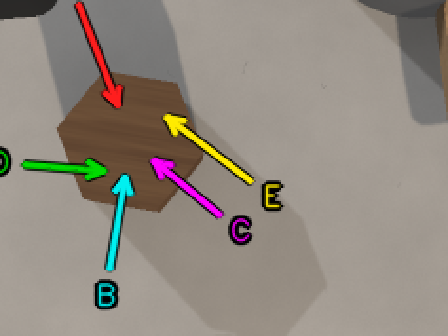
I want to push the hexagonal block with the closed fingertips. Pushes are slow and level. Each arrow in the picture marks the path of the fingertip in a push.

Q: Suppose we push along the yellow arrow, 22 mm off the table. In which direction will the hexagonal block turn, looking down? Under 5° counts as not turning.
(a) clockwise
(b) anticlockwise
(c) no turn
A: b
